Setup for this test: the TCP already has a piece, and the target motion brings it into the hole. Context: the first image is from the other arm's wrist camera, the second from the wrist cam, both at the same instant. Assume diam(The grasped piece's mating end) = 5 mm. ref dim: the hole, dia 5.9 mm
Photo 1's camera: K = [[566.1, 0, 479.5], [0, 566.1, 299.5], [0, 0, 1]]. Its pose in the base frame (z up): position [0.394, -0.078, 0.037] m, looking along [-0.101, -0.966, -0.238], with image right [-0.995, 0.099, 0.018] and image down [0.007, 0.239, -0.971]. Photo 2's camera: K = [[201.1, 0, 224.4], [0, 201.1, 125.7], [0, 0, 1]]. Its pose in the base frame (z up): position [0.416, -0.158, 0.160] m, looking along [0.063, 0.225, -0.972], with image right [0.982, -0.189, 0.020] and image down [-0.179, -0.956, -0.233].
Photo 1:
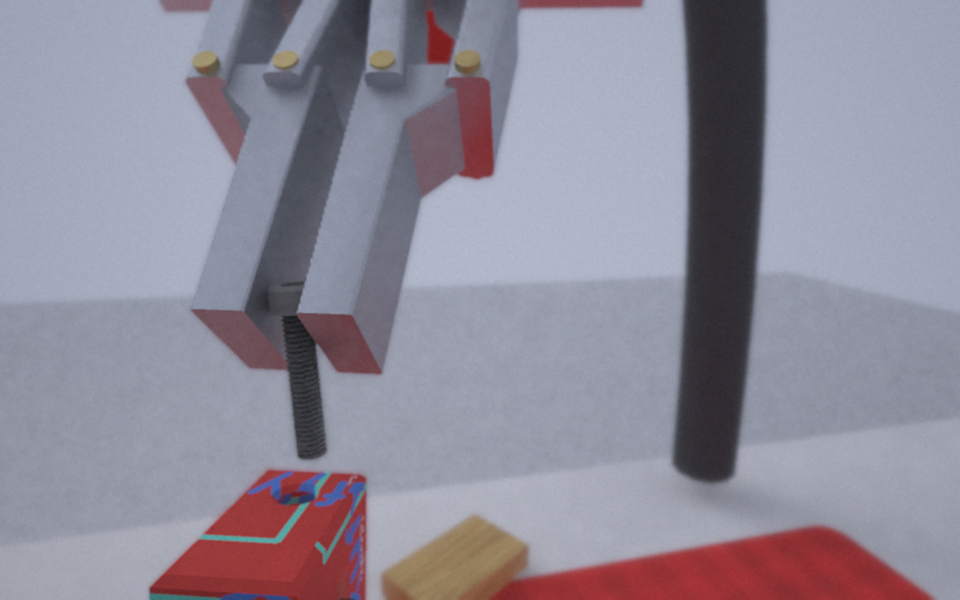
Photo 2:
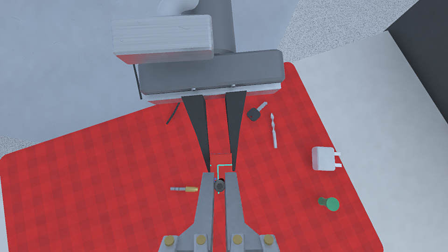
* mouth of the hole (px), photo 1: (296, 494)
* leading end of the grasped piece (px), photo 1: (312, 453)
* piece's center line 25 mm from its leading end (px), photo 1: (296, 302)
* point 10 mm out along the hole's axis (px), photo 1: (295, 435)
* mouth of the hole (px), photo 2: (221, 181)
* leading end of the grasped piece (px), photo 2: (217, 182)
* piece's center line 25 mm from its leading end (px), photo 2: (219, 185)
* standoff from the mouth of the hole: 7.3 mm
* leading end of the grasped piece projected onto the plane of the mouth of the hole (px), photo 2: (217, 181)
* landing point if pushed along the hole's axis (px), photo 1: (312, 496)
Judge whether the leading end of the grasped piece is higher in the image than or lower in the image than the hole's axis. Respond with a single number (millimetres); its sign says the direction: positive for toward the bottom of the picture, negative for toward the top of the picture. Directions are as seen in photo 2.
-0.4
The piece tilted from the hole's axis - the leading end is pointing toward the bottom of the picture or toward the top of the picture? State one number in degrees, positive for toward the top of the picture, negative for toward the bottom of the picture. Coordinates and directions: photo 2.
-4
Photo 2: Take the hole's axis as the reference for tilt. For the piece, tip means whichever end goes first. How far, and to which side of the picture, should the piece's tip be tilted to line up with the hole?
4° to the right
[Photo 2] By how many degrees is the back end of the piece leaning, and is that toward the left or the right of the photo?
4°, toward the right.
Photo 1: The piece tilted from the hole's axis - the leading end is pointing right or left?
right
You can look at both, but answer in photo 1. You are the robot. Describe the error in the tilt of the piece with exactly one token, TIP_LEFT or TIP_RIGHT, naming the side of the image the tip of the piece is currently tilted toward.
TIP_RIGHT
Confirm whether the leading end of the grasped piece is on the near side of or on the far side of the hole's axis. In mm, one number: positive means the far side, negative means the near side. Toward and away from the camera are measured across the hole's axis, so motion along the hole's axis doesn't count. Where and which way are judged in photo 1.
-1.5
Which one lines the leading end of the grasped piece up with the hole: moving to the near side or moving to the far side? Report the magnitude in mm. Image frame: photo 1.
far side, 1.5 mm
